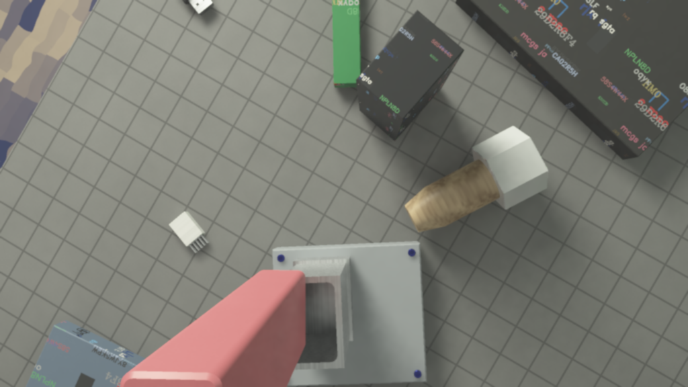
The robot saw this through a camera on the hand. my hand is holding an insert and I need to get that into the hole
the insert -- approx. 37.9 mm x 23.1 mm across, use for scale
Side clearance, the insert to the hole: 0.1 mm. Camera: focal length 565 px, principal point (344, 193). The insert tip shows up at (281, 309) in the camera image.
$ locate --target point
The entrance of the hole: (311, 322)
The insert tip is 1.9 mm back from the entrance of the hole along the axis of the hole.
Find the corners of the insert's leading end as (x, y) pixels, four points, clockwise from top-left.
(260, 272), (303, 272), (303, 346), (260, 345)

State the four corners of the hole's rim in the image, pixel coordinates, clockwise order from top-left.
(285, 283), (334, 282), (337, 362), (289, 363)

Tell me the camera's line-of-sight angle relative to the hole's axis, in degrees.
13°

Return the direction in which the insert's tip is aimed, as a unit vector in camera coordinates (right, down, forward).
[0.06, -0.02, 1.00]

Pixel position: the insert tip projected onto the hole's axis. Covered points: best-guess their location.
(311, 323)

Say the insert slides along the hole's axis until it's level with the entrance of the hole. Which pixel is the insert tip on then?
(282, 308)

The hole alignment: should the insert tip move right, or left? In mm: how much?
Right, 14.2 mm

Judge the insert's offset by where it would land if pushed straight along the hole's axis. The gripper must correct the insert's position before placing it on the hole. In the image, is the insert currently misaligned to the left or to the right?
To the left

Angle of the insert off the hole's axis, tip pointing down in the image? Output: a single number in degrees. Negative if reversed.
-2

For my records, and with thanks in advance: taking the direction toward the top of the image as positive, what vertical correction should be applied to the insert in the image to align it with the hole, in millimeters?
-6.6 mm

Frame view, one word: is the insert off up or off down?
up

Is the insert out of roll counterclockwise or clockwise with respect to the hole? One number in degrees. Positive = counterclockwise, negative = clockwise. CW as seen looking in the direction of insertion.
-3

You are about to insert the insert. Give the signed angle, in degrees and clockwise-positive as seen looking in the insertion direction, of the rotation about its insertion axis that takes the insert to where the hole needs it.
-3°
